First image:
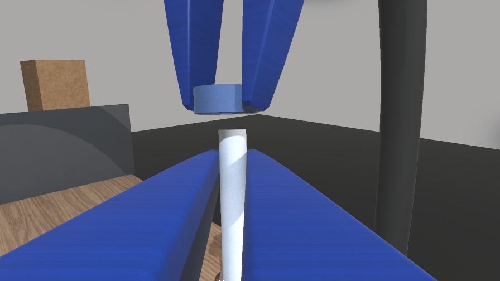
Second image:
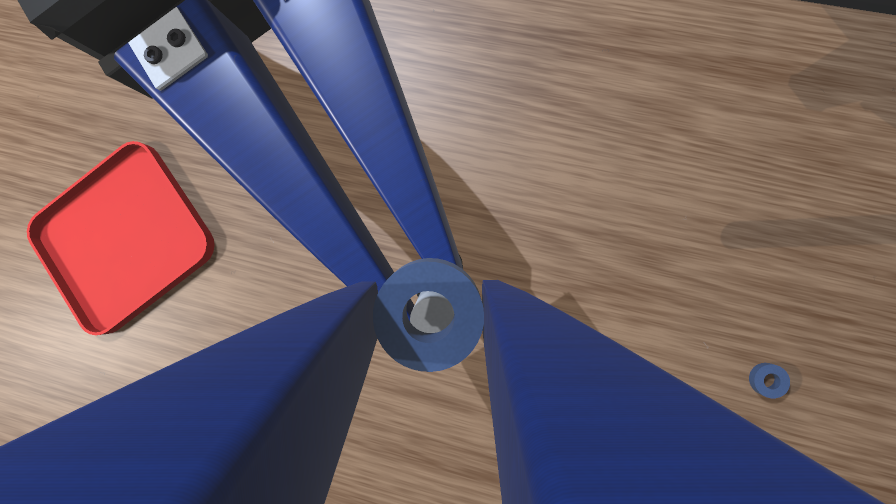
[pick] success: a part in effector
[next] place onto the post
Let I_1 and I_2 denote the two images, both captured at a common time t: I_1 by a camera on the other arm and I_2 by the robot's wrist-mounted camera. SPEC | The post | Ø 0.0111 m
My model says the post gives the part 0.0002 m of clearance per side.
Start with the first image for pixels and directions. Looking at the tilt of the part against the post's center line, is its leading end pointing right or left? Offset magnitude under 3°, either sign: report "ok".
ok
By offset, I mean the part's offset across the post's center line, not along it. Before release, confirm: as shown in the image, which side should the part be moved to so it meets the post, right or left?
Right
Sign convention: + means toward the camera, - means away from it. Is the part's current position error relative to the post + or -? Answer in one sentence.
The error is +.
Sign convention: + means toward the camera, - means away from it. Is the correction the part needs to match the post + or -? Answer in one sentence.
The correction is -.
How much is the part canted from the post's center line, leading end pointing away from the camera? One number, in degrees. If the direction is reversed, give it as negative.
0
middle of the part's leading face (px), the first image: [226, 113]
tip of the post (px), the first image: [232, 129]
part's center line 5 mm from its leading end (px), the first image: [225, 100]
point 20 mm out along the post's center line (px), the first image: [231, 79]
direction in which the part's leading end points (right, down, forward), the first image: [0.02, 1.00, 0.06]
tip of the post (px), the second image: [432, 319]
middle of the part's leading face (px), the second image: [430, 309]
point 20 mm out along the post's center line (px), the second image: [427, 337]
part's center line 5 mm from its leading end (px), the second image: [429, 313]
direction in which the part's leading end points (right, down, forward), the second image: [0.02, -0.07, 1.00]
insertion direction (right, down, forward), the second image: [0.02, -0.07, 1.00]
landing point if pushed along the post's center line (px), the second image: [431, 304]
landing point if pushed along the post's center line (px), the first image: [226, 129]
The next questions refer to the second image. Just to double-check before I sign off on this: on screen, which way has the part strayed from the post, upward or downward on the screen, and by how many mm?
Upward, 4 mm
